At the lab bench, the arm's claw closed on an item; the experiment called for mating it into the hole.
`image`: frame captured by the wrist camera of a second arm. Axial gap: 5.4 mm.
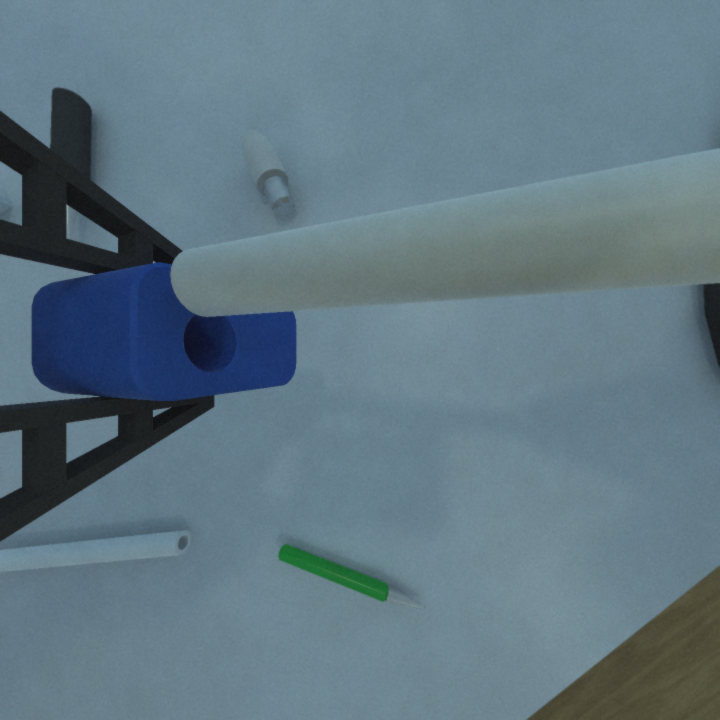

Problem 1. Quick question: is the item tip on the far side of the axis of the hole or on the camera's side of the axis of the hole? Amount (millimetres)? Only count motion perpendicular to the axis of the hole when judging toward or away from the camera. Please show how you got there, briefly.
Leading end at [203, 283], hole at [214, 341]
Gap along the axis ≈ 5.4 mm
Pushed straight in, it lands at [177, 287]
Its miss has a component of 26.2 px towards the camera
Scale that way ≈ 5.48 px/mm
Offset = 26.2 / 5.48 = 4.8 mm
=> camera's side, 4.8 mm
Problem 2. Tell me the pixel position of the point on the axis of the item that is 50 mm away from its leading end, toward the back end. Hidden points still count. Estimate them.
[659, 226]
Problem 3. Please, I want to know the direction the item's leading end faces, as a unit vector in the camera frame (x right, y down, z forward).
[-0.93, -0.01, 0.36]
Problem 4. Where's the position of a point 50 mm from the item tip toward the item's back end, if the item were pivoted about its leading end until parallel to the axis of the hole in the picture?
[660, 221]
